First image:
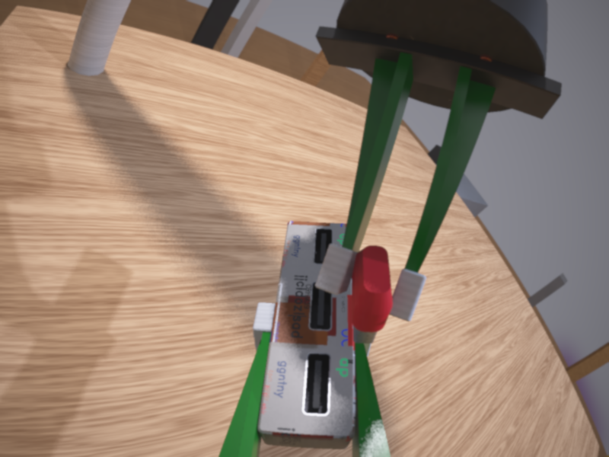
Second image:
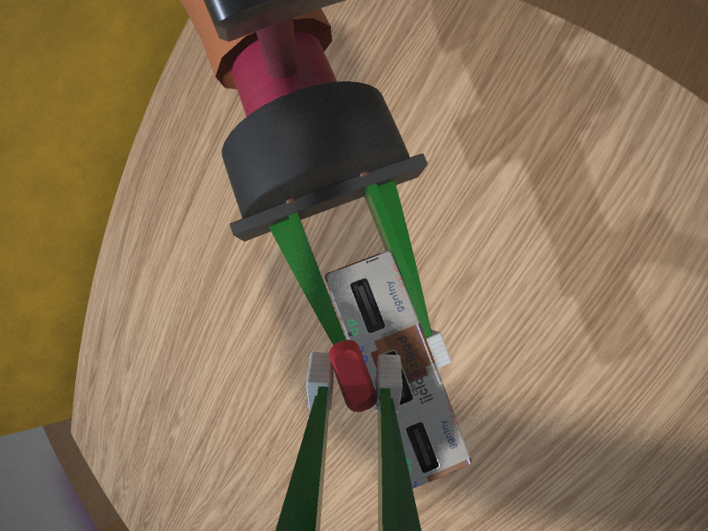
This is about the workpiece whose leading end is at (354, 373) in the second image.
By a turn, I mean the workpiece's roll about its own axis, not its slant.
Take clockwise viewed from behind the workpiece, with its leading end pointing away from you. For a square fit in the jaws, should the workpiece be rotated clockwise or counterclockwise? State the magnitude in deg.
Clockwise, 21 degrees
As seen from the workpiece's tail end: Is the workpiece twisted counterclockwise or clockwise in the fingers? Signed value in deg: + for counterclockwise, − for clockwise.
21
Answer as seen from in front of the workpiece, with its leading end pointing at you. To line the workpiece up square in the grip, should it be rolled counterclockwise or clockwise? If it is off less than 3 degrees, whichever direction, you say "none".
Counterclockwise
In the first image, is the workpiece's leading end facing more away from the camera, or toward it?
Away
